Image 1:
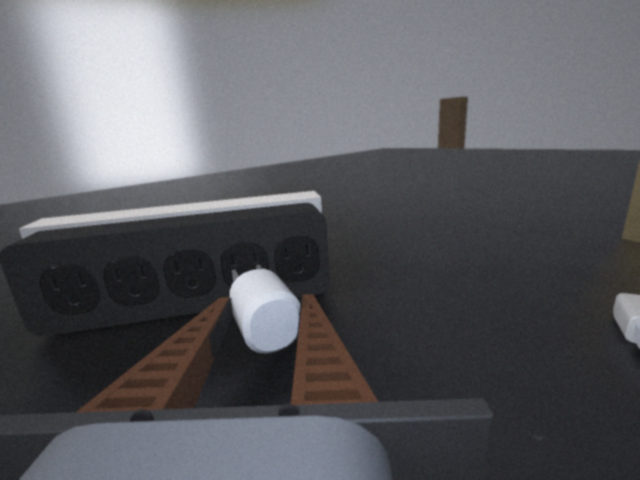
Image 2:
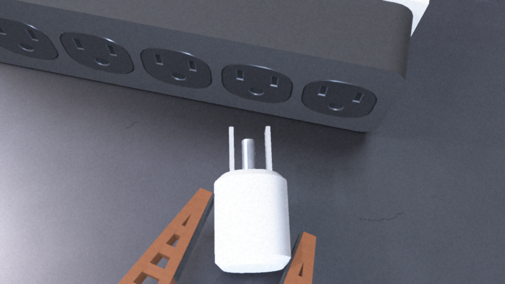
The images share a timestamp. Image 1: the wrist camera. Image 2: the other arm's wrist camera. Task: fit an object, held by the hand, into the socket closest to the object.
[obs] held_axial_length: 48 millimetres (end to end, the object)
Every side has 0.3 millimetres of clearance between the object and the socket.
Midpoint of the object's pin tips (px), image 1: (247, 281)
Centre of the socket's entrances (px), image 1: (245, 266)
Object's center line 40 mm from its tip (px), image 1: (269, 317)
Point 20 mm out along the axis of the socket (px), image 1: (245, 281)
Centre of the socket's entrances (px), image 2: (256, 84)
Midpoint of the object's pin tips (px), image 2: (248, 134)
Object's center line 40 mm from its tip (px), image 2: (252, 245)
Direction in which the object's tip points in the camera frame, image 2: [-0.03, -0.94, 0.34]
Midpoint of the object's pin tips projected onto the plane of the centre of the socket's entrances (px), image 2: (259, 86)
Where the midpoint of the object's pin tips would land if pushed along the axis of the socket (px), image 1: (247, 267)
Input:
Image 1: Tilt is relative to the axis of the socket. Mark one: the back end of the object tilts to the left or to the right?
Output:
right
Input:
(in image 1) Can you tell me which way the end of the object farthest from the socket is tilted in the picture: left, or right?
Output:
Right
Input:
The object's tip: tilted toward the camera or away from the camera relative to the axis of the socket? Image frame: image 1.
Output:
Away
